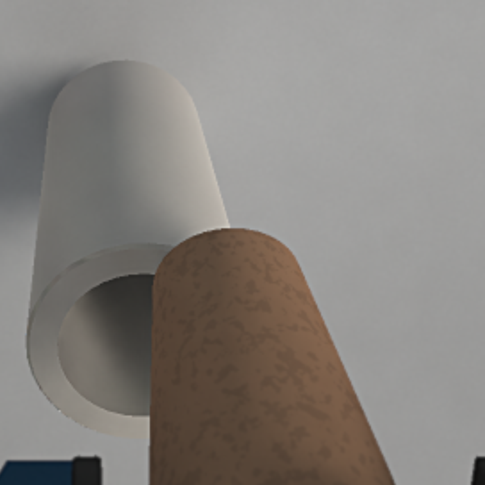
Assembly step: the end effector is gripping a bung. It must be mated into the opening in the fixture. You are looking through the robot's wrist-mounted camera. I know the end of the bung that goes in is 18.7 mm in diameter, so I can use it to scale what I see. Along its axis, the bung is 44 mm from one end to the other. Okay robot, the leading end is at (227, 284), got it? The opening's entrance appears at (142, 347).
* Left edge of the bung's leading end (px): (153, 293)
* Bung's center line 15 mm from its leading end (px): (255, 426)
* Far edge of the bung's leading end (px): (233, 336)
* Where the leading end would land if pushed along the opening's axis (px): (216, 240)
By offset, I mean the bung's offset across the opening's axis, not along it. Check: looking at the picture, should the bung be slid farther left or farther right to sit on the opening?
Farther left
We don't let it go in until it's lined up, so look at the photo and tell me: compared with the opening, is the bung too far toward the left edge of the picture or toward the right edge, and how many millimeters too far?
Toward the right edge, 9.9 mm
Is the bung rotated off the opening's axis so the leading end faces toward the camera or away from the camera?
Toward
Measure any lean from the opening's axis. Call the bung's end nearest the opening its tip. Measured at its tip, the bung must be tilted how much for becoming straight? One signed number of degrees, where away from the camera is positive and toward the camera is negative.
+10°
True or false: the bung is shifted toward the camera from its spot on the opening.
True
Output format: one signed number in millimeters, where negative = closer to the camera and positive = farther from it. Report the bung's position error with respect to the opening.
-12.2
